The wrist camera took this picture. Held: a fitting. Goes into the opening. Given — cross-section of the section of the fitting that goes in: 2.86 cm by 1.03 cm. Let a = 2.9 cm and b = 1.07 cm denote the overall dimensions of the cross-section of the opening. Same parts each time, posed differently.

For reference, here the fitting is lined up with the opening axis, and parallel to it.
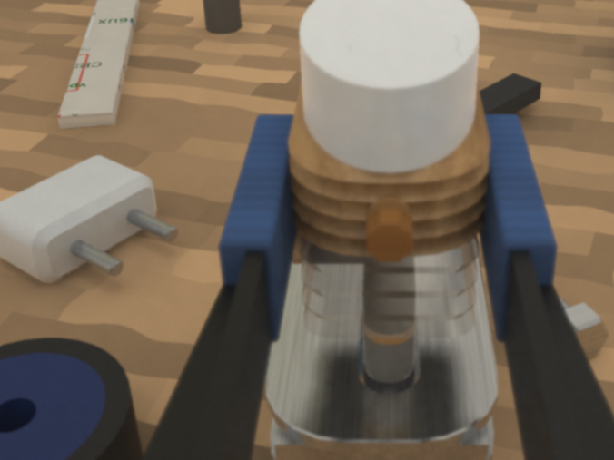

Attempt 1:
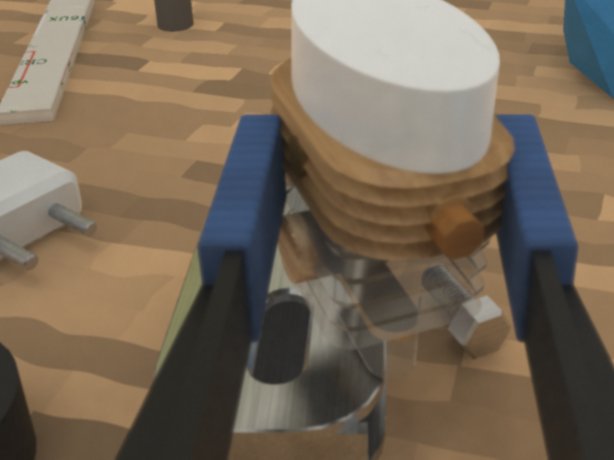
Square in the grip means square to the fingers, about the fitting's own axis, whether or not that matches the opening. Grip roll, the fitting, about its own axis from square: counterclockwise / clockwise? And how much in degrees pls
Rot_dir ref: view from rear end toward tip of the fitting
24° counterclockwise

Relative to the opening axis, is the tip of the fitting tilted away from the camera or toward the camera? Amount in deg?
1° away

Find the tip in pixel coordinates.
(372, 334)

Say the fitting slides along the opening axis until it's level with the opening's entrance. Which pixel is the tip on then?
(372, 337)

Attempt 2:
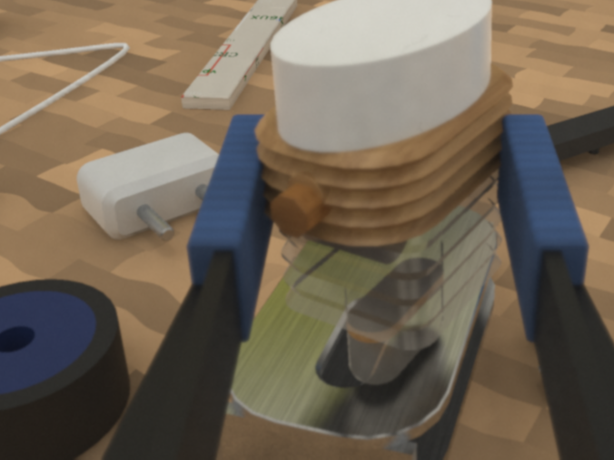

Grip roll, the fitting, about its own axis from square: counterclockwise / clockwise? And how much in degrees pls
32° clockwise

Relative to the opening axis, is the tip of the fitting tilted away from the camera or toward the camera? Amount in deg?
2° toward

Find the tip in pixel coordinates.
(398, 344)

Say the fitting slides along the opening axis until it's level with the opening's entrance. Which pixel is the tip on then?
(398, 354)

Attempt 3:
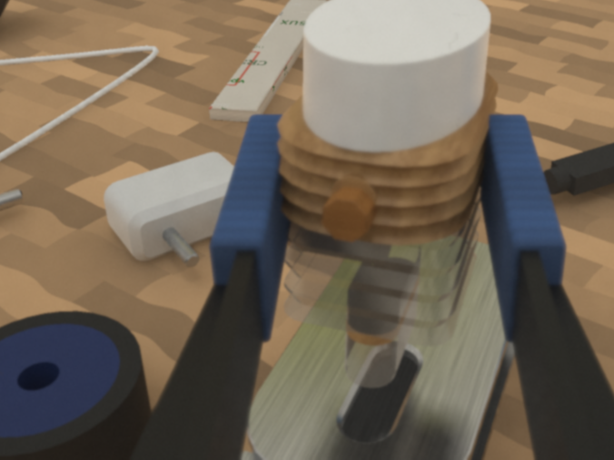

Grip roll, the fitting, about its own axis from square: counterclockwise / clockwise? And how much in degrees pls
14° clockwise

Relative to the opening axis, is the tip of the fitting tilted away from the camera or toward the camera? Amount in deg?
5° toward

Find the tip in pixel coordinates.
(381, 345)

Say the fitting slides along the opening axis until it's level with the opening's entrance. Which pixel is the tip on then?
(381, 388)
